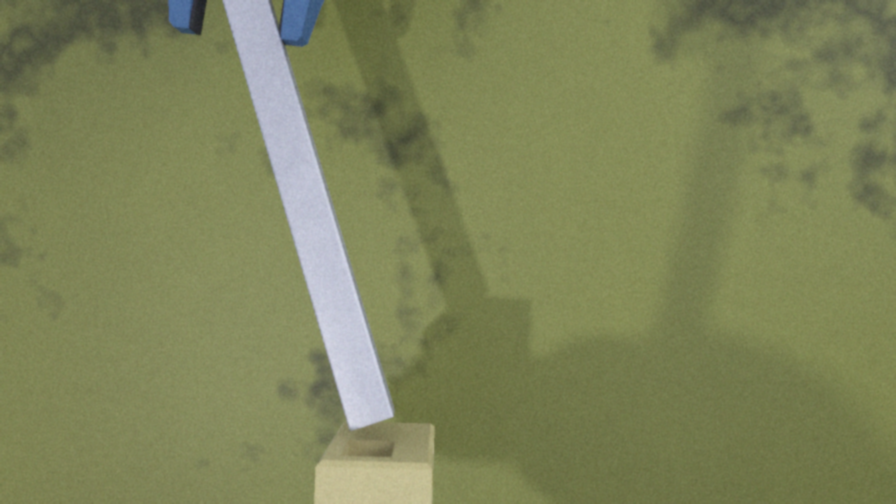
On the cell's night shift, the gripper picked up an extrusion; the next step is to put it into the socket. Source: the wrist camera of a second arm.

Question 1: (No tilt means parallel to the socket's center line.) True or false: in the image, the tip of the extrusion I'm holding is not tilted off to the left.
True

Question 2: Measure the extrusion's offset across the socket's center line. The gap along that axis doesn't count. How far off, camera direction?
7.0 mm too far from the camera.

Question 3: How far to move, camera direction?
7.0 mm toward the camera.

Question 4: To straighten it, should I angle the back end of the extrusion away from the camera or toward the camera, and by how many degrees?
Toward the camera, 5 degrees

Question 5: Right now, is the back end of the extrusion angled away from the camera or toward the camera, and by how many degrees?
Away from the camera, 5 degrees

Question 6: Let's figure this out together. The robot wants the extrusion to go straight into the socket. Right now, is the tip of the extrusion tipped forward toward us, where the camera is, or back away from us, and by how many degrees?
Forward toward us, 5 degrees.
